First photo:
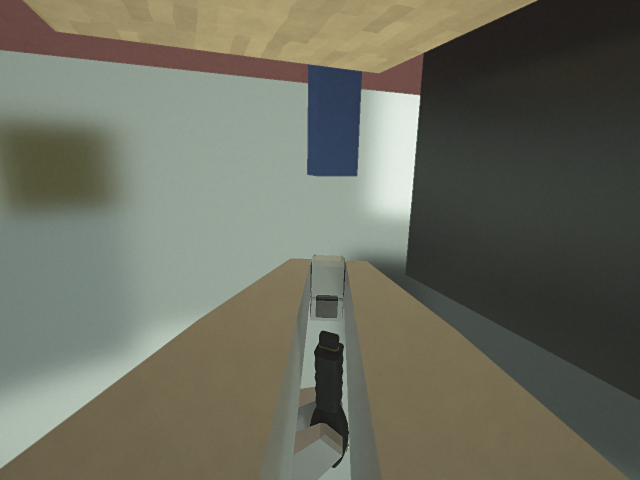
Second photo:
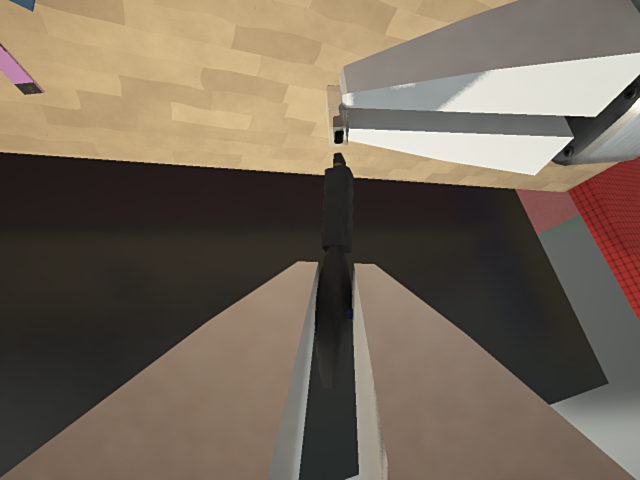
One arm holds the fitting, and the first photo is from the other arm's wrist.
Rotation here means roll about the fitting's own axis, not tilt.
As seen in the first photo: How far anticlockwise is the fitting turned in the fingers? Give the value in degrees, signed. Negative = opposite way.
-18
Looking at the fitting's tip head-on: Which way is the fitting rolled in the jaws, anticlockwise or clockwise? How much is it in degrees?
18° clockwise
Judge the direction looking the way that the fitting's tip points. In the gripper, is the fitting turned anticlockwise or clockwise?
Anticlockwise
